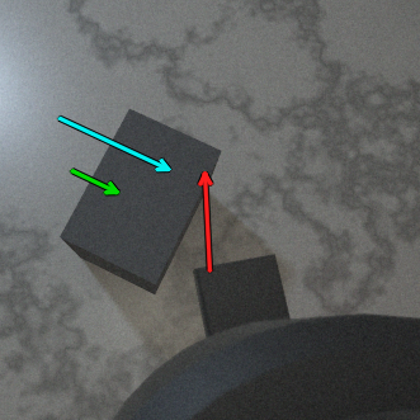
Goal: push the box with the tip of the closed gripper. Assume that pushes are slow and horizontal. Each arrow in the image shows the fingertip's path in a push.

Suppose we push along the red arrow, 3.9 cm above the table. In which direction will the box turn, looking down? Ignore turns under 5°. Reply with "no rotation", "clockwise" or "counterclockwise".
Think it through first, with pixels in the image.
The push goes from (209, 270) to (204, 173).
In the image, it goes mostly up.
The center of mass is at (143, 210).
The push's line passes right of the center of mass.
Pushing up, right of the center of mass, turns it counterclockwise.
Answer: counterclockwise
